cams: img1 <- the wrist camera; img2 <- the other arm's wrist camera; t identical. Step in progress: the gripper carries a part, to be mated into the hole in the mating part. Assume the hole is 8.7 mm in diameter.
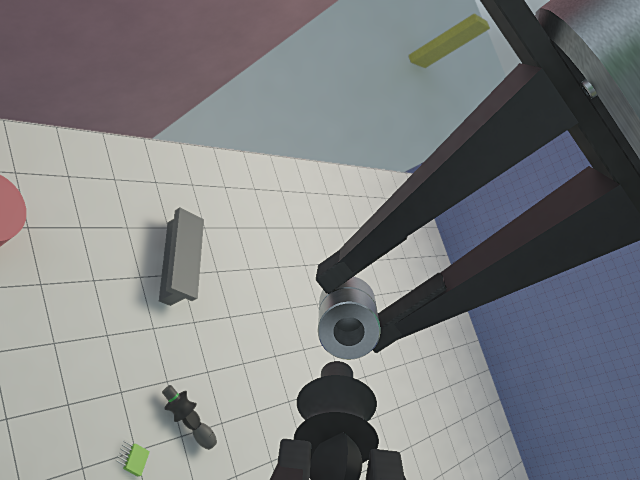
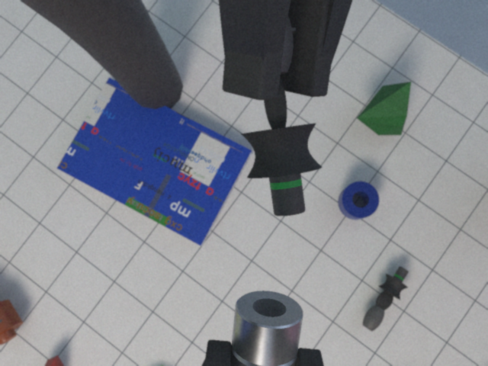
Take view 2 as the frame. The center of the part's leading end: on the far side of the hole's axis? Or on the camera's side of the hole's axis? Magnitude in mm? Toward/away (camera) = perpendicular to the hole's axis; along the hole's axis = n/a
Far side, 2.8 mm
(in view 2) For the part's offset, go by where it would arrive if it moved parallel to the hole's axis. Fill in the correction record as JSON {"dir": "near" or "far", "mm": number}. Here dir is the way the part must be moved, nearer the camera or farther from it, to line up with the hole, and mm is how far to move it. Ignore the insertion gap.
{"dir": "near", "mm": 2.8}
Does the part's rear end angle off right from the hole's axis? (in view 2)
No
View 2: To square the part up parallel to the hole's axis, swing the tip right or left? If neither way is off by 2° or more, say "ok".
Left
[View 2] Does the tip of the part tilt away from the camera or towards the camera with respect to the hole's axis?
Towards
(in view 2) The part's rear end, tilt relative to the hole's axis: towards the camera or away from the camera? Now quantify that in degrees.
Away, 10.5°
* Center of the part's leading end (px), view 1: (337, 372)
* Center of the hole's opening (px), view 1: (349, 331)
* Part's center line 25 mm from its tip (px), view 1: (335, 457)
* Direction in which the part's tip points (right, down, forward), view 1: [0.03, -0.55, 0.83]
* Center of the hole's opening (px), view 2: (269, 307)
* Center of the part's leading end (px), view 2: (289, 212)
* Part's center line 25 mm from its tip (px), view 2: (276, 111)
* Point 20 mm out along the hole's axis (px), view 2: (278, 236)
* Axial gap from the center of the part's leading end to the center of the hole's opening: 25.3 mm
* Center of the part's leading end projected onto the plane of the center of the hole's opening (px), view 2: (278, 302)
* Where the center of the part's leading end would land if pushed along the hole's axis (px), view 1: (336, 330)
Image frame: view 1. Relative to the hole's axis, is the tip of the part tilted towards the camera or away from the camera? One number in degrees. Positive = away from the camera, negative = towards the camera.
-18.0
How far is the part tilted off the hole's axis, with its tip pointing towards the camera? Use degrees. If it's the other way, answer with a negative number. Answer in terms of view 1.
18.0
